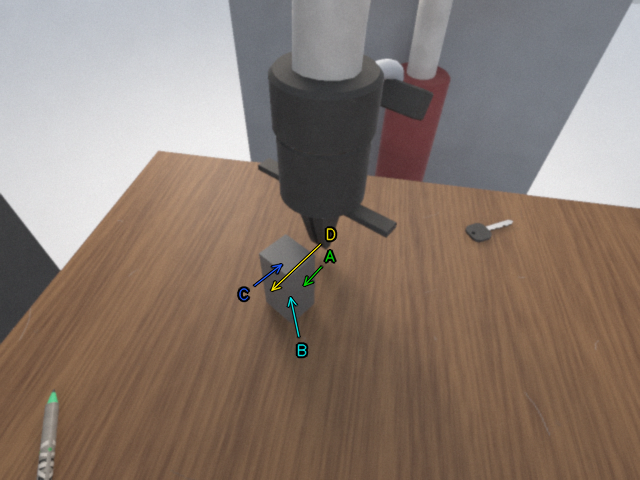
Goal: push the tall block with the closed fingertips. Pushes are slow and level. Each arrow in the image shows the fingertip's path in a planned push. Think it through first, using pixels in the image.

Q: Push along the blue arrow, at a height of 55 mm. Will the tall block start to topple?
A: Center of mass: (288, 280)
Path: (254, 285) to (281, 265)
The push is 55 mm up, and the edge of the base is 13 mm past the center of mass.
Tipping takes table friction over about 0.2, and most tables have more.
Answer: Yes
